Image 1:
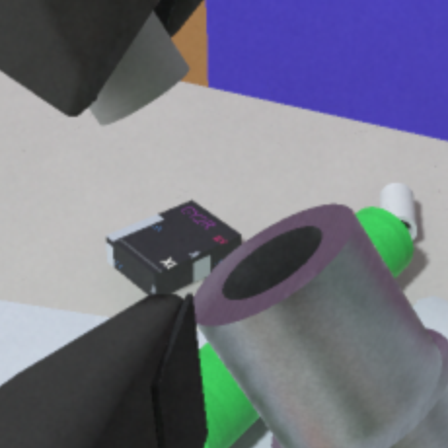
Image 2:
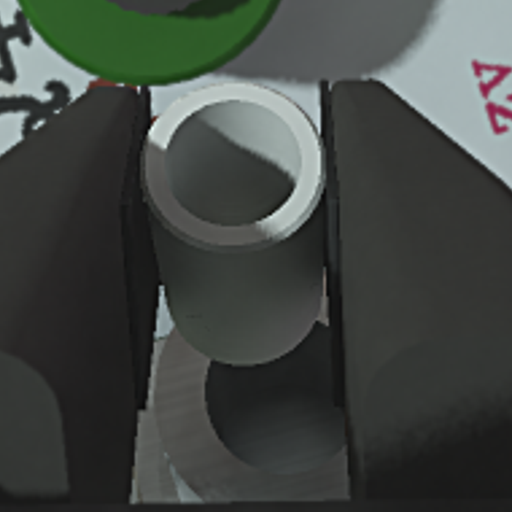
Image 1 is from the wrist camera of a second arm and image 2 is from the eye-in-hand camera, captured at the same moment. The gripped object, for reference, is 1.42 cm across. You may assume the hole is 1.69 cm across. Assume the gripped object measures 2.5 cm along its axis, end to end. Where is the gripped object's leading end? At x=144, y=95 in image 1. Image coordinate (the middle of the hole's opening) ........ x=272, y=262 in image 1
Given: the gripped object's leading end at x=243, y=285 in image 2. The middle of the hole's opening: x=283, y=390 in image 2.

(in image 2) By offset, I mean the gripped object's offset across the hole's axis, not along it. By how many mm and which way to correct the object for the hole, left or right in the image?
2.9 mm right
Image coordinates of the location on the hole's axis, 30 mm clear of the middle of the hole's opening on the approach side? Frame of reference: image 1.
x=159, y=91
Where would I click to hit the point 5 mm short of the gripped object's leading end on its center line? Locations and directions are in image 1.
x=124, y=64
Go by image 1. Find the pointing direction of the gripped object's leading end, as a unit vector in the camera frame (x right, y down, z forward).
[0.49, 0.82, 0.28]
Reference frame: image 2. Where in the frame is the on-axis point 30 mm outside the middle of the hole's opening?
x=276, y=286
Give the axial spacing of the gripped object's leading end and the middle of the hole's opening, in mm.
30.9 mm
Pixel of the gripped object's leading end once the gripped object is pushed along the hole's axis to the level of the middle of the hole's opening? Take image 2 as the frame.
x=256, y=392
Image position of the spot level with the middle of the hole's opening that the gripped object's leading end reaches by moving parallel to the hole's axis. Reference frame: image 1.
x=263, y=274
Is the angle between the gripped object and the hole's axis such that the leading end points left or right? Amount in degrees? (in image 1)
0°
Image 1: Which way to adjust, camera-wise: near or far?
Far.
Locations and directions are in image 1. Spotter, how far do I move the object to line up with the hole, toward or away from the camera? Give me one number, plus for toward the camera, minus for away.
-2.1 mm
